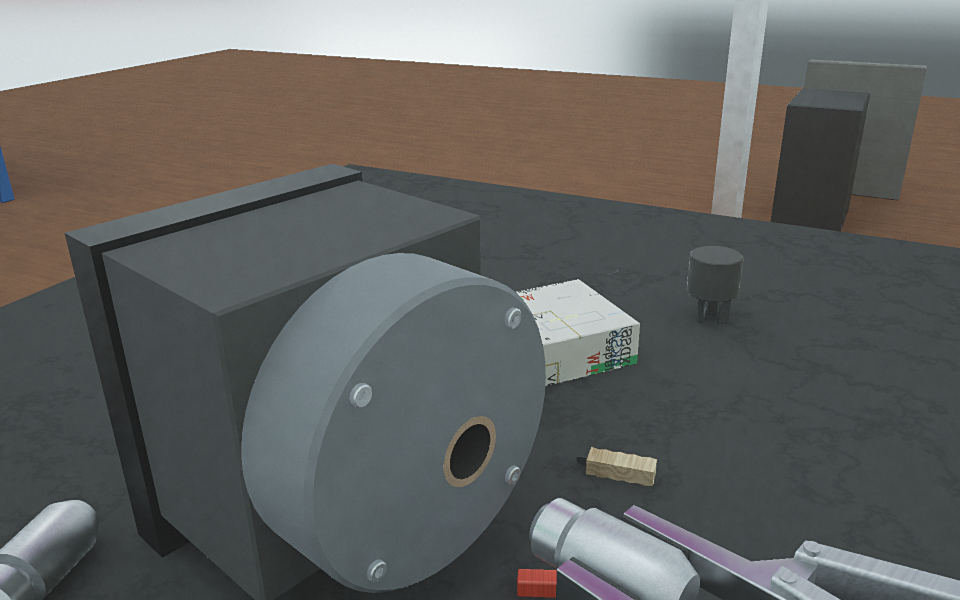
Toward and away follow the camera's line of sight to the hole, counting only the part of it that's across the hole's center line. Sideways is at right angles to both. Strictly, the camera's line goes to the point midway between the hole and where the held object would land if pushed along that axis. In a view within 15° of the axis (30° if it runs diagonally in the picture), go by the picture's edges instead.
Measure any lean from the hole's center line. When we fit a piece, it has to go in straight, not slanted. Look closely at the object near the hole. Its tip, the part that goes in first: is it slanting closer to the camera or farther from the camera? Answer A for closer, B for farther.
A
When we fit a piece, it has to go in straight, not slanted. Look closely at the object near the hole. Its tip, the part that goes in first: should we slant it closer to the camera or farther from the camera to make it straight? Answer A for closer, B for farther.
B
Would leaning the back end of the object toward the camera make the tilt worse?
No
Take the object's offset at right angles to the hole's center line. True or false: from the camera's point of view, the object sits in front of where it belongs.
False
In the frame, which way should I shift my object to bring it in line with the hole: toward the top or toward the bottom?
top
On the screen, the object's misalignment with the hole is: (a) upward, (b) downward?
(b) downward
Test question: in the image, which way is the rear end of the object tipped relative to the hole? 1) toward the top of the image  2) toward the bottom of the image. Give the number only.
1
